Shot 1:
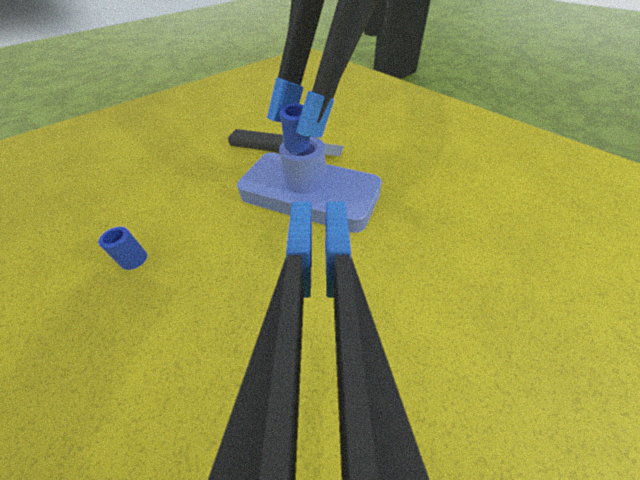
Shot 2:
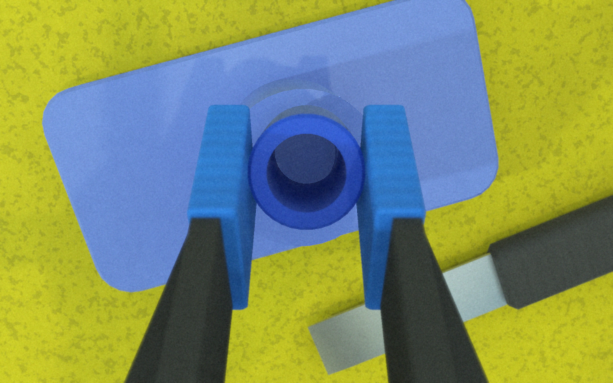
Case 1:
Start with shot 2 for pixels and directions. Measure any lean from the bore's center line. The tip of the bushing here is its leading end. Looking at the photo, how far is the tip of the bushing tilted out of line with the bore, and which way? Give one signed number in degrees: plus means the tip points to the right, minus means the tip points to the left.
6°
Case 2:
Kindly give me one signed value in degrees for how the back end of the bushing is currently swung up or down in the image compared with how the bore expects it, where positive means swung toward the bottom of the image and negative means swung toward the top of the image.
-3°
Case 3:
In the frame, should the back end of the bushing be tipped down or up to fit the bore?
down
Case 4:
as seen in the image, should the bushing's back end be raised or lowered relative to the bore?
it should be lowered.
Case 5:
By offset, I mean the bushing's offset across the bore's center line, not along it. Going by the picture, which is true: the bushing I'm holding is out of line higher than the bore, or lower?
higher
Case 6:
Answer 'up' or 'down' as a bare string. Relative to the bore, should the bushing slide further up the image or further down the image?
down
